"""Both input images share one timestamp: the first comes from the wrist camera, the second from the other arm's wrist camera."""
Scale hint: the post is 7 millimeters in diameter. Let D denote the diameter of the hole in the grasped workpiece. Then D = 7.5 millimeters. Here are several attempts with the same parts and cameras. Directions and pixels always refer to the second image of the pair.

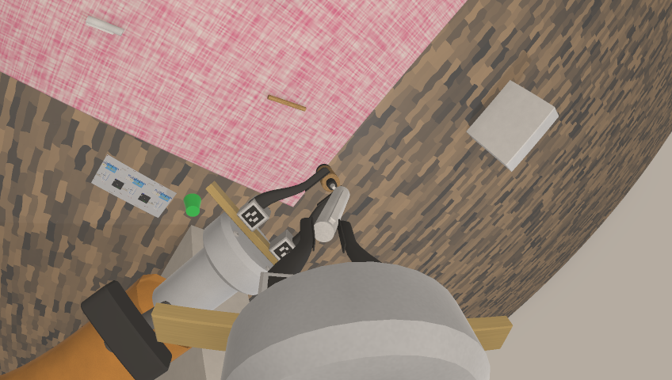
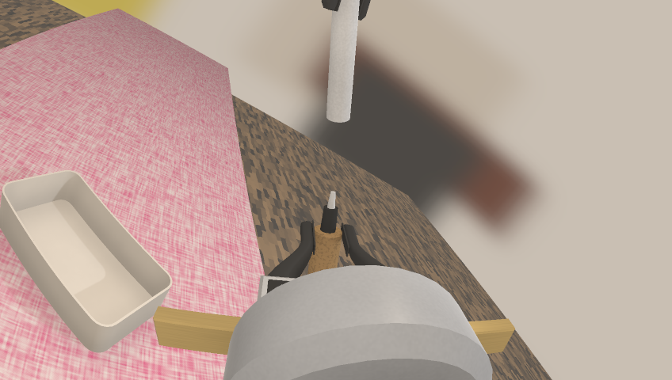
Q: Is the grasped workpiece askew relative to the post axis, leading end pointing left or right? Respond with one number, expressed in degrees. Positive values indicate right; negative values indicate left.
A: 4
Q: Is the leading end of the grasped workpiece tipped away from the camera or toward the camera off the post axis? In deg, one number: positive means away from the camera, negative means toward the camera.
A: 17
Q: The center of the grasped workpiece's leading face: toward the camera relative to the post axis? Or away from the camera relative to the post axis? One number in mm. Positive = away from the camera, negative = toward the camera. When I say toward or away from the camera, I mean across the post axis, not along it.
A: 1.7
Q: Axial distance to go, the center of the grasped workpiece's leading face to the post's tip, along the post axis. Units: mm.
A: 31.3 mm

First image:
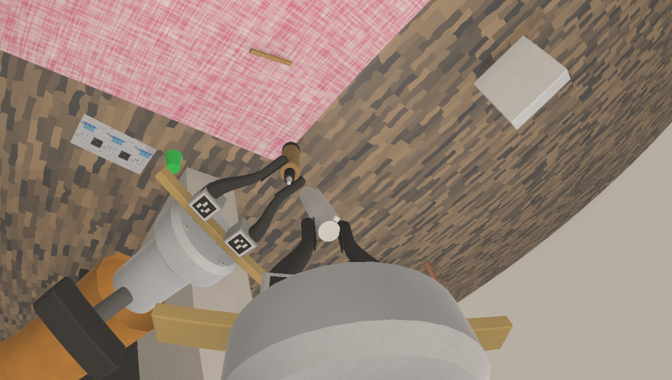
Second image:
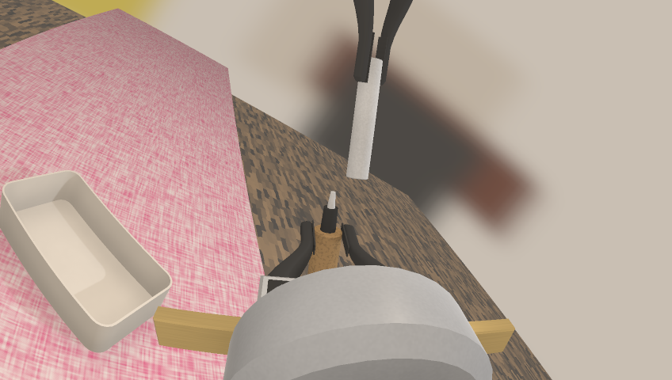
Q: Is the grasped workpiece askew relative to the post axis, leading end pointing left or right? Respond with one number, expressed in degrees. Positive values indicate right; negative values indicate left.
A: 1
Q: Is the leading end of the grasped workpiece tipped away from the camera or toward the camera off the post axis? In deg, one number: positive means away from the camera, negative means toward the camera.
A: -10
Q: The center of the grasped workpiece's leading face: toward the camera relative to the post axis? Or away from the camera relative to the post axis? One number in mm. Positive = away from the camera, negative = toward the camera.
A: 7.3
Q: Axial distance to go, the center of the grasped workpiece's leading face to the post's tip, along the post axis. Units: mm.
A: 5.6 mm

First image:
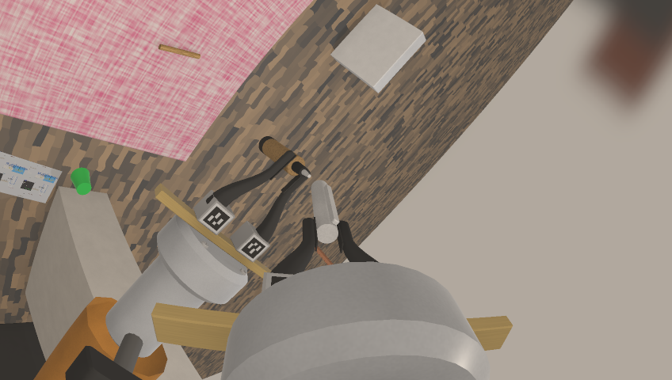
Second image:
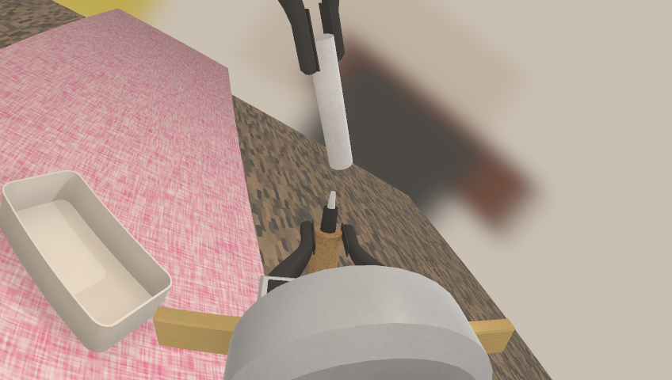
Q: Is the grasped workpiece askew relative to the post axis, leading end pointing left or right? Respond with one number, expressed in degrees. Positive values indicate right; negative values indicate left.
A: 15
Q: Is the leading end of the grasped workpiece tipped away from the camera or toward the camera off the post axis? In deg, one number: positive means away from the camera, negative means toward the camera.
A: 22
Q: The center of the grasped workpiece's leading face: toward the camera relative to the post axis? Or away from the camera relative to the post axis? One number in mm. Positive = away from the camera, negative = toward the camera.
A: -1.4
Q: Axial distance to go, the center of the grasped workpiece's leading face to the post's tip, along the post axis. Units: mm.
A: 13.1 mm
